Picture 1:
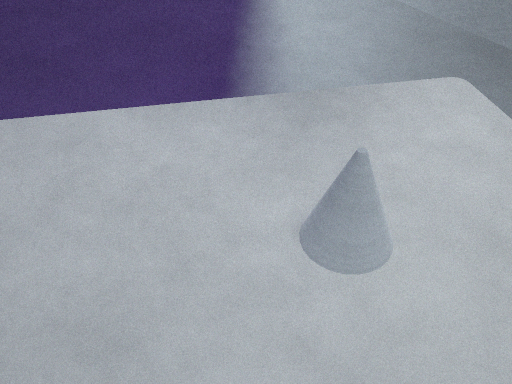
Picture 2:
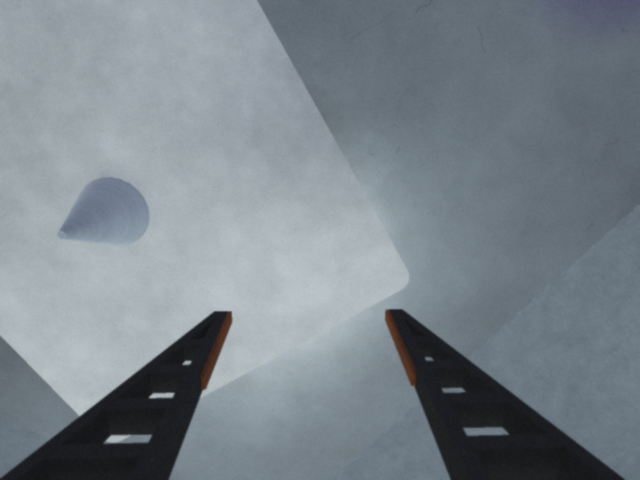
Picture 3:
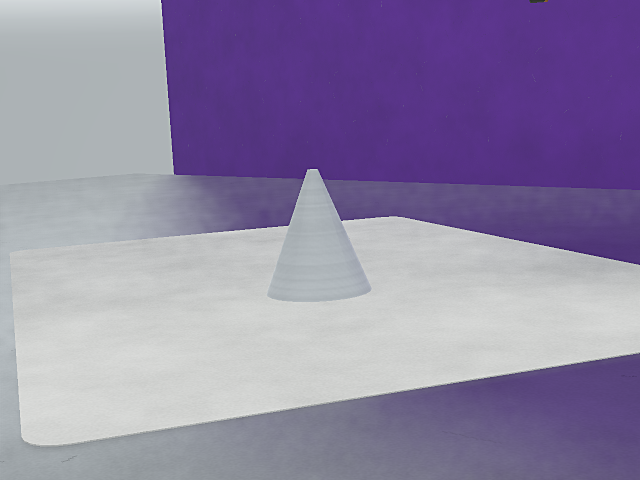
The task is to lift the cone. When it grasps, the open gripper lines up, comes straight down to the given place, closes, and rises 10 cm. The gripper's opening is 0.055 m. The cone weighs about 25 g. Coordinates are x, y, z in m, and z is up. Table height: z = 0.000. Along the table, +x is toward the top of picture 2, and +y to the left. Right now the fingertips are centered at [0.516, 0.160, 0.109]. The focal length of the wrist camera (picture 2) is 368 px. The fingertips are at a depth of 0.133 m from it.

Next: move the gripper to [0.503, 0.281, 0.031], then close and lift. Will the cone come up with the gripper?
No.

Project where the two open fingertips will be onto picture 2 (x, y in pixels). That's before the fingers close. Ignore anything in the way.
[42, 271] and [141, 271]
